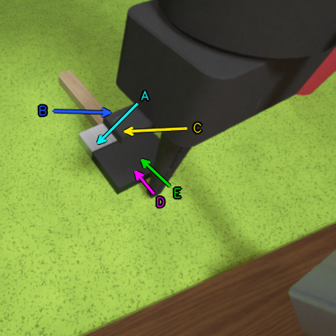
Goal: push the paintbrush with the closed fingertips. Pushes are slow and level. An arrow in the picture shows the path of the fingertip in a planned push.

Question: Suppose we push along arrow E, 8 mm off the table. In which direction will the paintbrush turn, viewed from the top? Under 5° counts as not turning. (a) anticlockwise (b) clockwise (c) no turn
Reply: c
